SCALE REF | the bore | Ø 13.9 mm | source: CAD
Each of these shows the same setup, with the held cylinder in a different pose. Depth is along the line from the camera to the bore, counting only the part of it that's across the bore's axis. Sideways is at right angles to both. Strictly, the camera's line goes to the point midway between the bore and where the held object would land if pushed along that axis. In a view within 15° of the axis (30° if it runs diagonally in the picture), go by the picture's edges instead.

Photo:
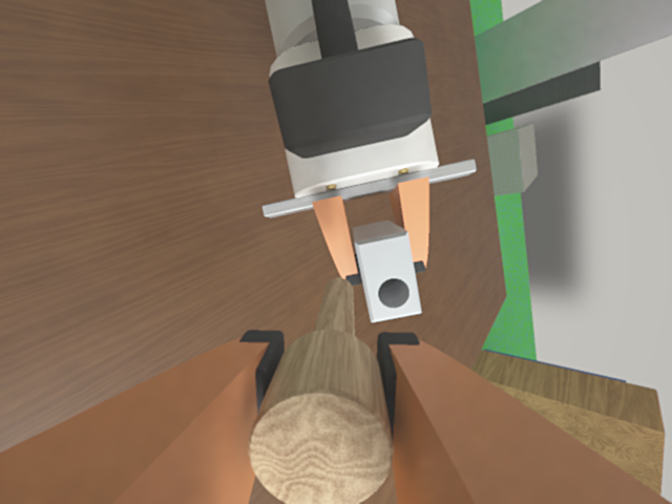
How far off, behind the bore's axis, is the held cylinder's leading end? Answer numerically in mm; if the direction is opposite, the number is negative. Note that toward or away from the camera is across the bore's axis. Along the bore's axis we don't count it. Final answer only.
-9.6
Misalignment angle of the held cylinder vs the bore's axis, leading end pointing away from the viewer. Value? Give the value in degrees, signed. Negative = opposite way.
1
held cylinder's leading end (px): [339, 291]
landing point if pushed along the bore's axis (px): [339, 282]

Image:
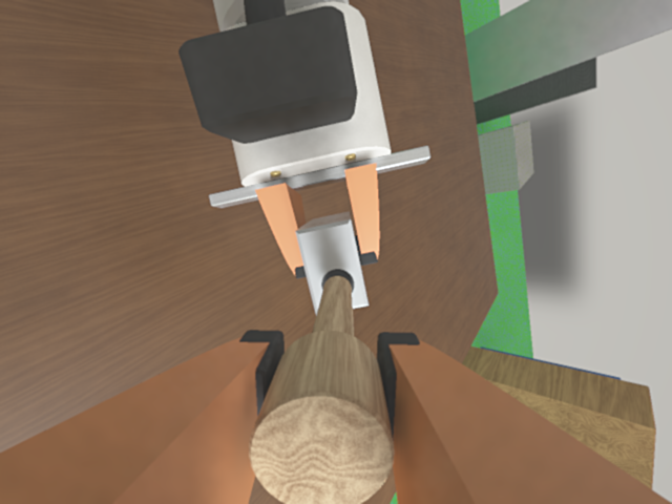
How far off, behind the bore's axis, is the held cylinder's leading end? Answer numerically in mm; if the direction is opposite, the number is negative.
0.0
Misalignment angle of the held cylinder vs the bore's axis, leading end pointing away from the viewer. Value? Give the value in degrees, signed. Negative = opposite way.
0
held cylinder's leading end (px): [337, 289]
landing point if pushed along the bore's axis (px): [337, 284]

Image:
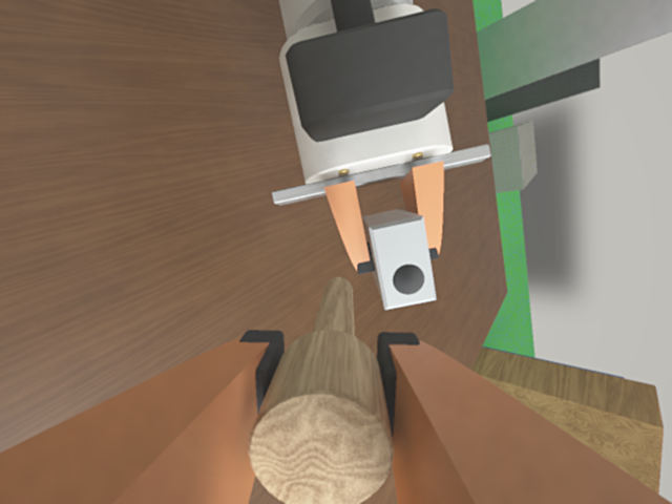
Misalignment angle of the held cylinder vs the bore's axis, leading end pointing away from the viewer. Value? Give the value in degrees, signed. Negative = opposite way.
1
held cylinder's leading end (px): [338, 290]
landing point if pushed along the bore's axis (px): [339, 283]

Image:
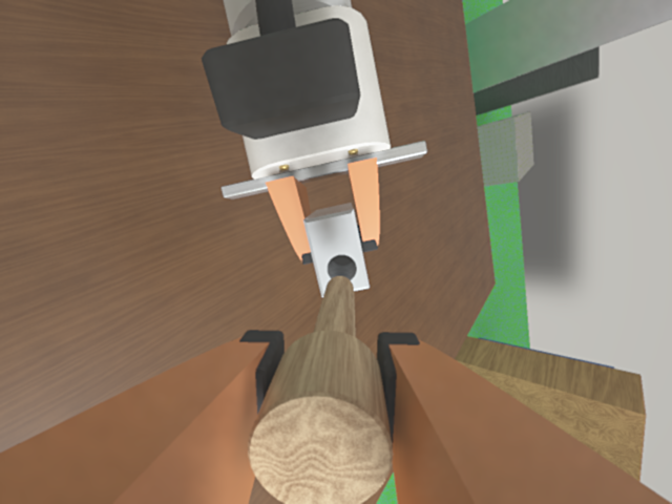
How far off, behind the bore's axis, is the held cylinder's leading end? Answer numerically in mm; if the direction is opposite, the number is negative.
2.9
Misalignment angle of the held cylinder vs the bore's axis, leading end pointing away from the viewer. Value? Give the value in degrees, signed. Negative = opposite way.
1
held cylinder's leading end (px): [339, 289]
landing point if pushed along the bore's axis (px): [340, 274]

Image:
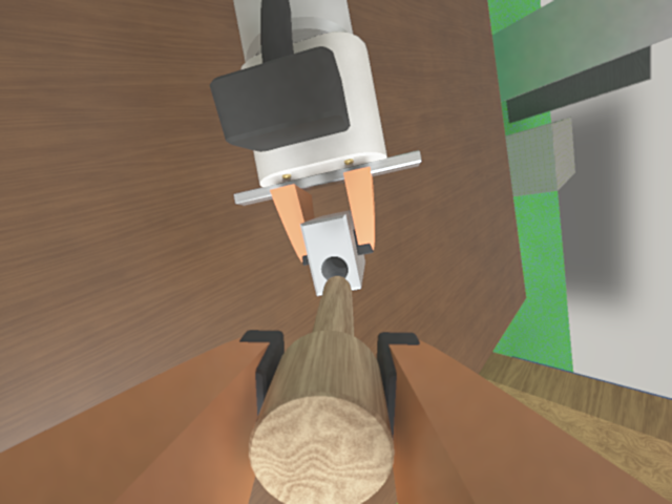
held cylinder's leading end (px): [337, 289]
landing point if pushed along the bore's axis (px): [344, 271]

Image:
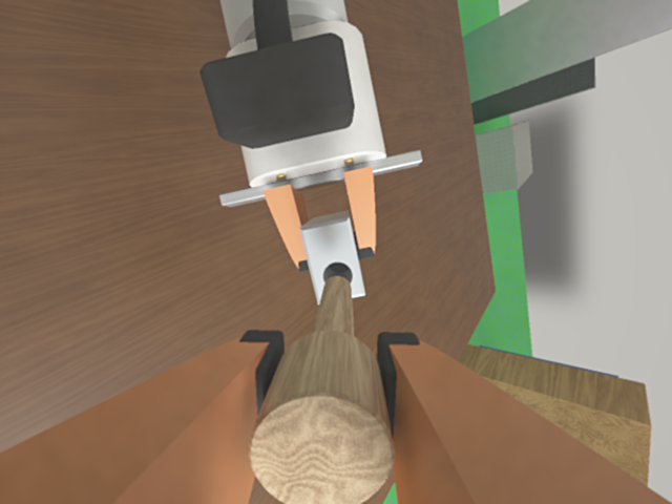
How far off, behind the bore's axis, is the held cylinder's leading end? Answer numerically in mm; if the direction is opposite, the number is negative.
-0.2
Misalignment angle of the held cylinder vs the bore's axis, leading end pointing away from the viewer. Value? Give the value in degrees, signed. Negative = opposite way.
0
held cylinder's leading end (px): [337, 289]
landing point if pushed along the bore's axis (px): [338, 276]

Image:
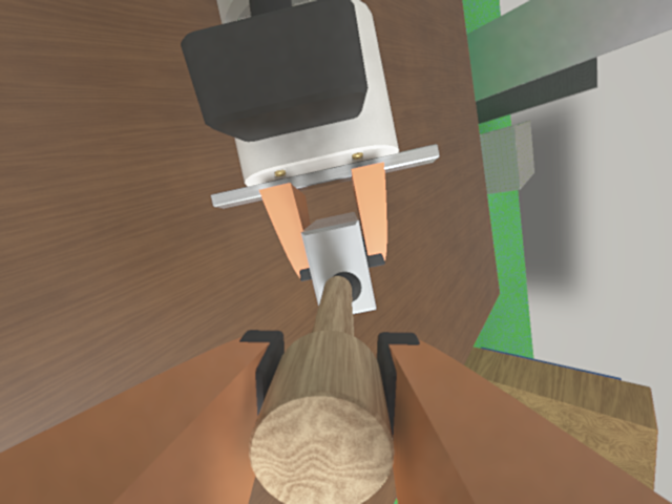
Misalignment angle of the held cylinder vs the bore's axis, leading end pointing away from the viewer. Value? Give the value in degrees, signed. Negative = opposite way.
0
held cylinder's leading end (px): [337, 289]
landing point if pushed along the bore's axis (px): [337, 287]

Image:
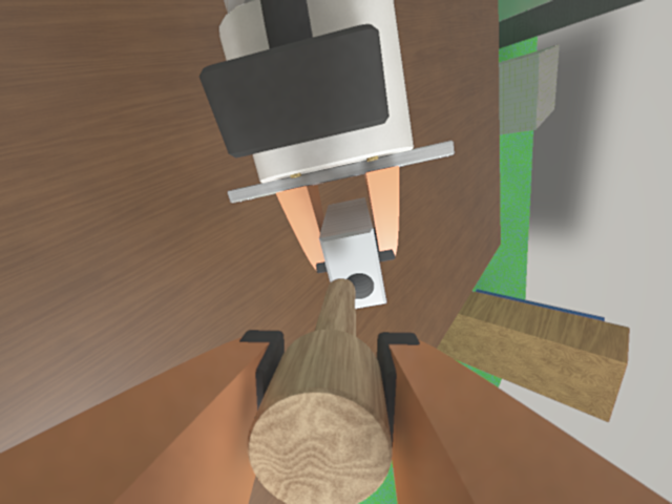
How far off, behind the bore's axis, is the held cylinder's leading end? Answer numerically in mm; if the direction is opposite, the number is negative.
-5.5
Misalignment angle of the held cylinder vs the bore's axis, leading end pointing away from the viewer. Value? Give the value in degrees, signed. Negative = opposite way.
13
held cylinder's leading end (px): [341, 291]
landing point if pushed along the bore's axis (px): [341, 275]
